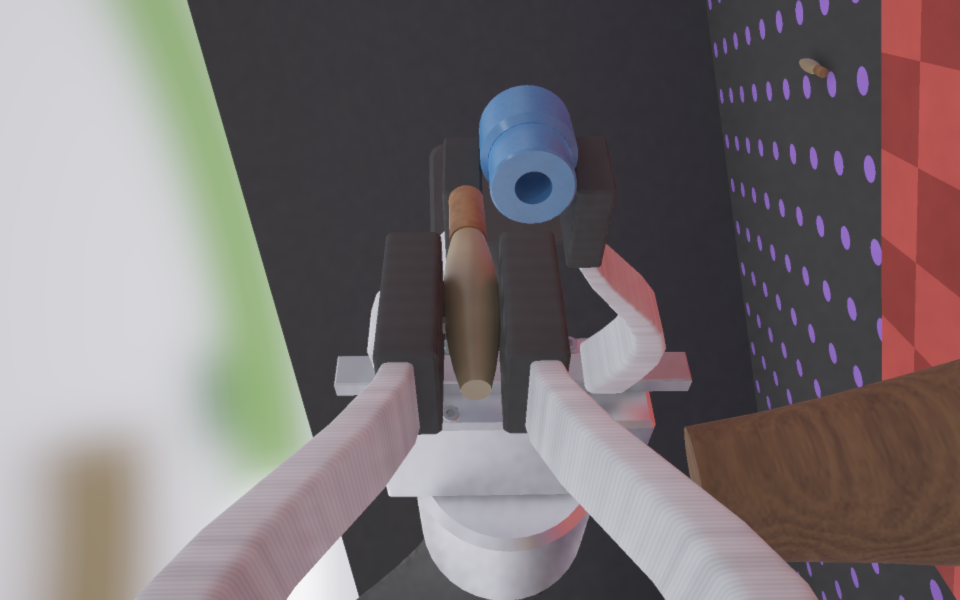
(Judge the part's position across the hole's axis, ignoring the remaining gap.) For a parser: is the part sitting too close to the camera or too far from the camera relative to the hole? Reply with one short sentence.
It is too close to the camera.

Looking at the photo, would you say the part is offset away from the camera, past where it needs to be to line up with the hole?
No

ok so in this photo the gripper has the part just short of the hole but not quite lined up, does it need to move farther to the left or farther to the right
farther to the right

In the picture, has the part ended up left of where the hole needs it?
Yes

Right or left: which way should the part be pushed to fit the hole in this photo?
It should be pushed to the right.

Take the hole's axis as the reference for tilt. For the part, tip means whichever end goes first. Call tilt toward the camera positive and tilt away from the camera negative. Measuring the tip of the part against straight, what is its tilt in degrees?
+2°

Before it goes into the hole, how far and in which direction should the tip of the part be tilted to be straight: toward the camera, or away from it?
2° away from the camera

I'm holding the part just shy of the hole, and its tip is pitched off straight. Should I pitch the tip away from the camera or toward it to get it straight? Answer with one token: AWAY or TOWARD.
AWAY
